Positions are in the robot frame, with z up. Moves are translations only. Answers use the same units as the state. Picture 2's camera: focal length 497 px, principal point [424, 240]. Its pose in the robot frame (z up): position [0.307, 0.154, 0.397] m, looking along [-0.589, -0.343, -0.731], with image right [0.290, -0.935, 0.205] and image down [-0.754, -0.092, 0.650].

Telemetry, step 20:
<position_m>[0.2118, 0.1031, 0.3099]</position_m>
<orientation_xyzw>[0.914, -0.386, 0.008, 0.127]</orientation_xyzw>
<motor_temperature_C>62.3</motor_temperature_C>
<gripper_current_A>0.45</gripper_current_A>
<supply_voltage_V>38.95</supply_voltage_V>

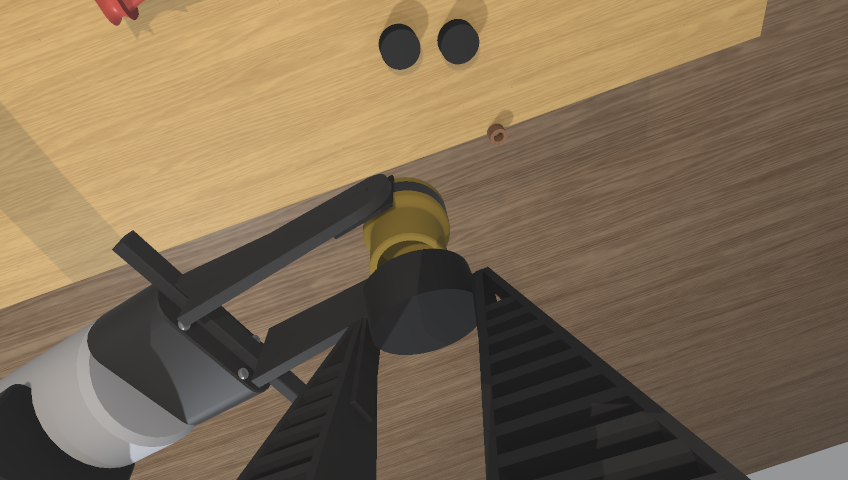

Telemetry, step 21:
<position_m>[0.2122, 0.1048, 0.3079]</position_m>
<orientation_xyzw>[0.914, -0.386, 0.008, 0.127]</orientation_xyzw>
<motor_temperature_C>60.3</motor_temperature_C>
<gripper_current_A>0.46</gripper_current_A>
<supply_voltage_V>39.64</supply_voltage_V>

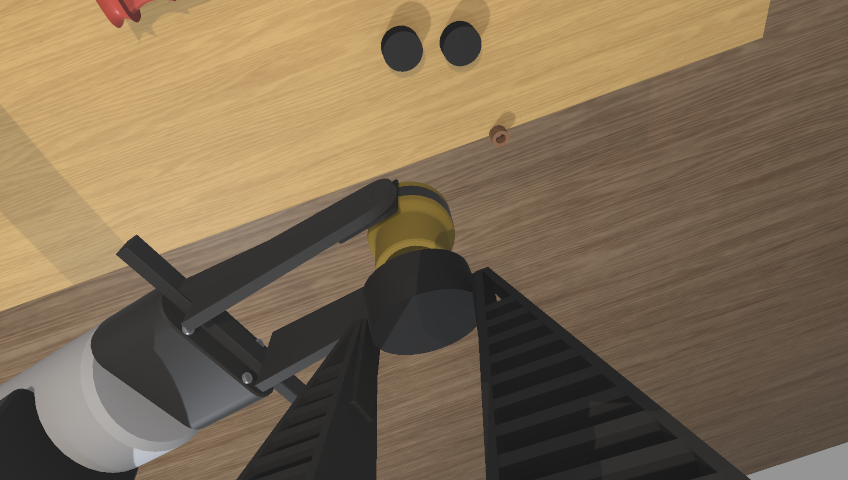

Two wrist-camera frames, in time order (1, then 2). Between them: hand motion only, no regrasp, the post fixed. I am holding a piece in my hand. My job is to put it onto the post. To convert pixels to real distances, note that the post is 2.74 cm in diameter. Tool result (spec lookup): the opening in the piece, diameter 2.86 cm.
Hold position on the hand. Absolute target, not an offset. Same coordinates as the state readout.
[0.2122, 0.1048, 0.3079]
